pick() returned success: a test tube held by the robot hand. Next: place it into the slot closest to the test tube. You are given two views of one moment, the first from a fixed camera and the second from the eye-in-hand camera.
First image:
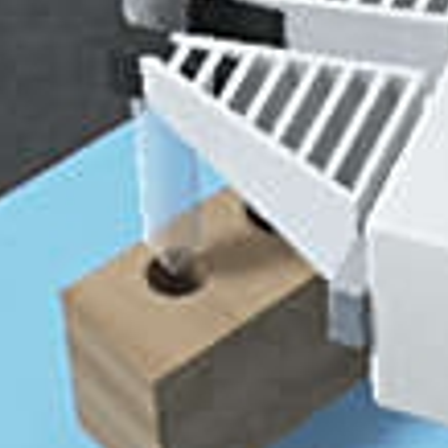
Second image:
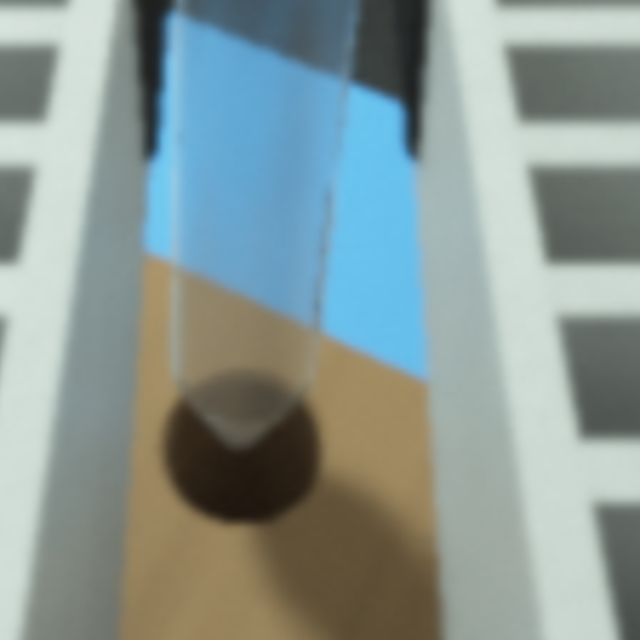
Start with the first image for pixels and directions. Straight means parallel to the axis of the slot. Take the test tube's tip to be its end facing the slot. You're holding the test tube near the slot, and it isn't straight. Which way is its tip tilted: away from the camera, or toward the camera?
toward
